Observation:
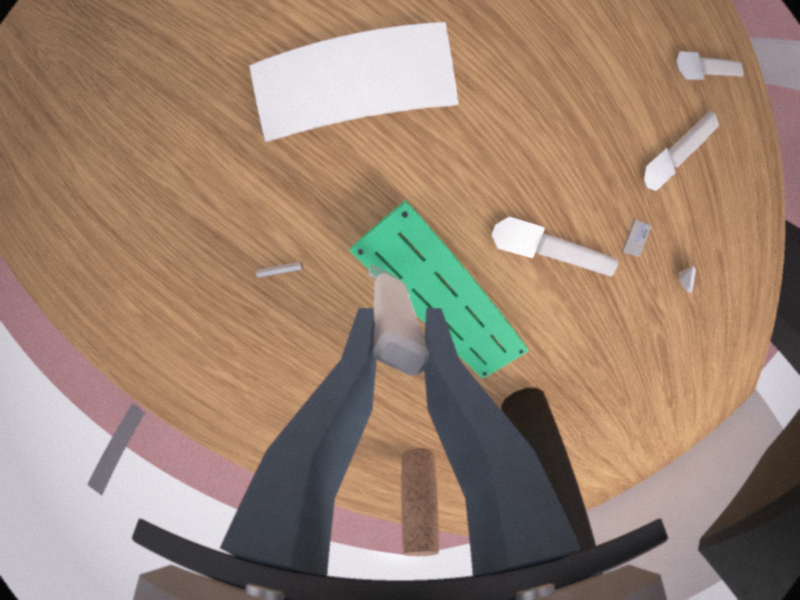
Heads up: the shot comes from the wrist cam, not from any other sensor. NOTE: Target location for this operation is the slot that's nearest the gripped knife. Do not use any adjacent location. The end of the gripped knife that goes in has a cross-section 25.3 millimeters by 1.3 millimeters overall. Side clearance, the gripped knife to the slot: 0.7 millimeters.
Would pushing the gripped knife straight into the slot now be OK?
Not yet. Tilt the gripped knife's rear end 3 deg left and 17 deg farther from the camera, pivoting on its tip. Turn it 18 deg clockwise, as seen from its rear end. Shift the gripped knife 1 mm right and 3 mm closer to the camera. Then guide it straight in.

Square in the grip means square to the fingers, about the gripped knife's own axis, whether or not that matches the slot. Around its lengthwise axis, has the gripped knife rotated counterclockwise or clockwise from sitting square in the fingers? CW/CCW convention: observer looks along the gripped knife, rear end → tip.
Clockwise

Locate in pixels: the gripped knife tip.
x=387, y=271

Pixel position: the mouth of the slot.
x=389, y=265

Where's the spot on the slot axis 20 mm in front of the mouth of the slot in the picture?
x=387, y=280

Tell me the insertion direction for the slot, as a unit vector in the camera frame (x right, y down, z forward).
[0.00, -0.54, 0.84]

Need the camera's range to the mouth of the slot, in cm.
20.3 cm

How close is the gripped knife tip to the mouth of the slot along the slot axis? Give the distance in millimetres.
4 mm

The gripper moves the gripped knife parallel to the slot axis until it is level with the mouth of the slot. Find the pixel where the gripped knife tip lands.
x=387, y=269

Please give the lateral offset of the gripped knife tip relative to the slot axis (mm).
3 mm

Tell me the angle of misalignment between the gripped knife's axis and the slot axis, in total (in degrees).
17 deg
